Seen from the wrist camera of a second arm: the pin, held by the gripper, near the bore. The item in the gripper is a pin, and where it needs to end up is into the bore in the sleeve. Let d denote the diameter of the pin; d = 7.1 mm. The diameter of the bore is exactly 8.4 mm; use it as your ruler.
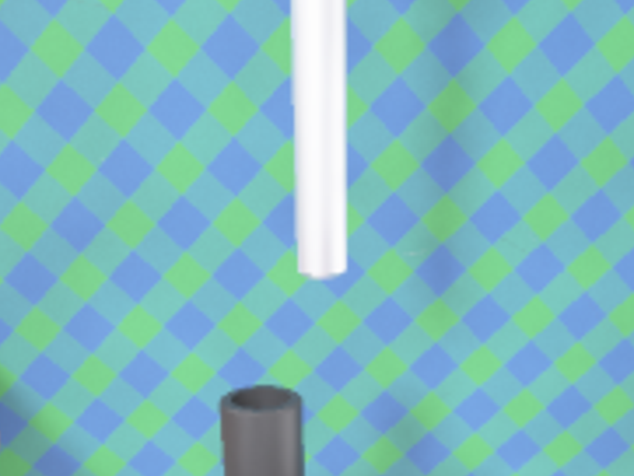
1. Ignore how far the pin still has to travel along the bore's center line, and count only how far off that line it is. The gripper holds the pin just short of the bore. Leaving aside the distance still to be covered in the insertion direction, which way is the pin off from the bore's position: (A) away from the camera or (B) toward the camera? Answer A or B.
A

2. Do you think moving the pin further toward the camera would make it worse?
No

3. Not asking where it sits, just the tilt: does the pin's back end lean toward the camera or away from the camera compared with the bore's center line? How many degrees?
0°

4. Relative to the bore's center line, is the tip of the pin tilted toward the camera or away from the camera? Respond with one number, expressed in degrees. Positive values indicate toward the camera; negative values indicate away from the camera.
0

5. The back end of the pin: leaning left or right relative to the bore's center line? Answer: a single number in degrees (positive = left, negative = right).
0

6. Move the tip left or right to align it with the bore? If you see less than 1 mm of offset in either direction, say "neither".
left

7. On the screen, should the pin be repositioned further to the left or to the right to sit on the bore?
It should be repositioned further to the left.
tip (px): (322, 274)
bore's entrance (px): (260, 398)
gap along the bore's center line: 15 mm
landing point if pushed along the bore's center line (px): (323, 378)
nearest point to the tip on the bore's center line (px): (255, 289)
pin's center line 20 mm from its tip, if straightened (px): (320, 123)
